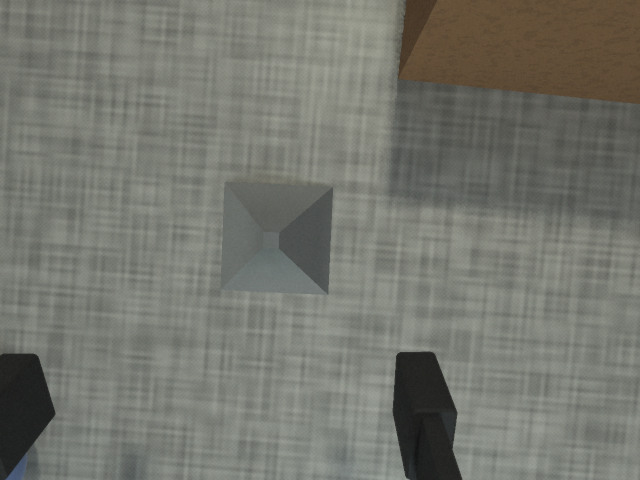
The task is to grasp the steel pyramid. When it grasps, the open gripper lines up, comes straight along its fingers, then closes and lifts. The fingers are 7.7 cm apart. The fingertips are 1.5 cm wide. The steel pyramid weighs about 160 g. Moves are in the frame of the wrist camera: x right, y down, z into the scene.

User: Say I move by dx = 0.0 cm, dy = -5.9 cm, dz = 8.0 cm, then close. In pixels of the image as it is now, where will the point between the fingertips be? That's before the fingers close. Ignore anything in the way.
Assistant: (265, 172)

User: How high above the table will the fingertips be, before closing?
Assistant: 2.5 cm

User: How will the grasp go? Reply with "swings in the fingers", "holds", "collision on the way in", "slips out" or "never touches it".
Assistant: never touches it

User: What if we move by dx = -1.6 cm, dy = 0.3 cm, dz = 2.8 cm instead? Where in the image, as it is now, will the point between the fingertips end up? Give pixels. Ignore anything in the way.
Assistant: (186, 361)

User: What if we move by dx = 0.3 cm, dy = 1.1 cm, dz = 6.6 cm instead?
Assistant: (268, 356)

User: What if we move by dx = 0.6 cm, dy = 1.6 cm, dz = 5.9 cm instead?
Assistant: (275, 373)
